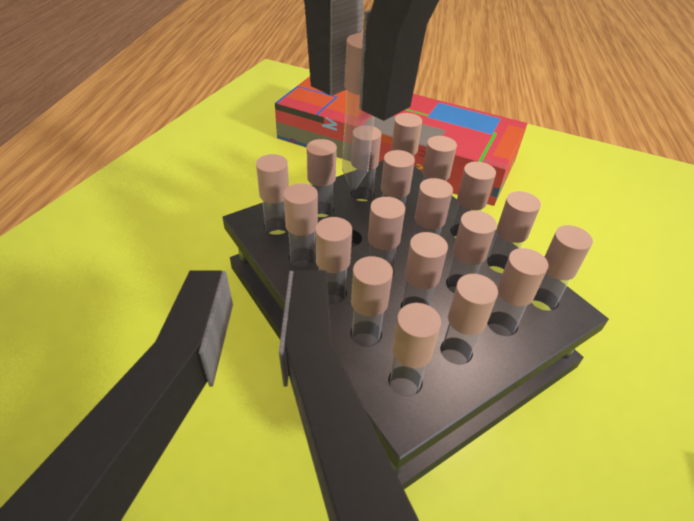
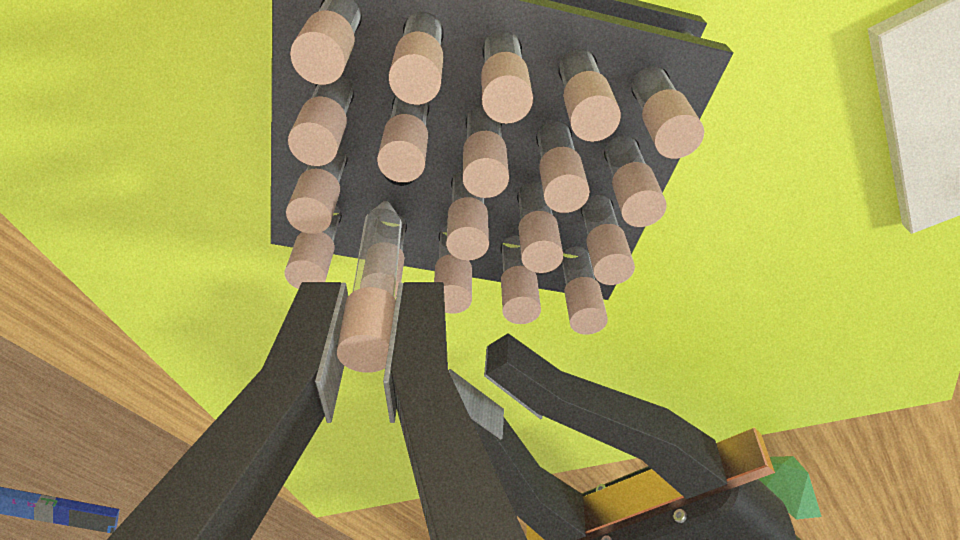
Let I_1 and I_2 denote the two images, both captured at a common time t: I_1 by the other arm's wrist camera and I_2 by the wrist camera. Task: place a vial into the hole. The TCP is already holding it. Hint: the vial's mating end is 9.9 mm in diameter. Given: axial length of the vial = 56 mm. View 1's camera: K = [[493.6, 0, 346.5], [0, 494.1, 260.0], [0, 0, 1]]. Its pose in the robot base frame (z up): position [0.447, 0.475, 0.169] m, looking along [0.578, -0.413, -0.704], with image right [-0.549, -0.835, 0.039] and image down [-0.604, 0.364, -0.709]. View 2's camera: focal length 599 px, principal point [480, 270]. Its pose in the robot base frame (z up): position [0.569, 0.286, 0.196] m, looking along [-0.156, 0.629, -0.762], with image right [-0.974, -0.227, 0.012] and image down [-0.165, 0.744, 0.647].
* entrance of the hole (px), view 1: [348, 237]
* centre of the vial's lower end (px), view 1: [353, 187]
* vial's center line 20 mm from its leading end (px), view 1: [357, 142]
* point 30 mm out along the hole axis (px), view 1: [352, 177]
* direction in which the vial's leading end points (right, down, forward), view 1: [-0.06, 0.69, 0.72]
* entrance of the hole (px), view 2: [400, 171]
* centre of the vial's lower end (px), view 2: [385, 204]
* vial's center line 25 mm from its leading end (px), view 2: [378, 261]
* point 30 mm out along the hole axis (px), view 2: [390, 227]
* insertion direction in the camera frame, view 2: [-0.01, -0.65, 0.76]
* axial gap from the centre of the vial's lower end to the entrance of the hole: 23 mm
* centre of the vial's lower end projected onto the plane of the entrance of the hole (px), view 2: [393, 163]
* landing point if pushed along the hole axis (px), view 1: [350, 232]

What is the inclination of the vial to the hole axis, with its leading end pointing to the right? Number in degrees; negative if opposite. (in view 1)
-1.3

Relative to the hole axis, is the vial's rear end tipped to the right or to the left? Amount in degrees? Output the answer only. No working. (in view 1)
1.3 degrees right

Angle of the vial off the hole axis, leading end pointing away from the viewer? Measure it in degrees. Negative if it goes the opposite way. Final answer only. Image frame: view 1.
+1.2

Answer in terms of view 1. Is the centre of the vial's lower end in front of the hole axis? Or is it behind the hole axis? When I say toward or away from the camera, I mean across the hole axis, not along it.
behind
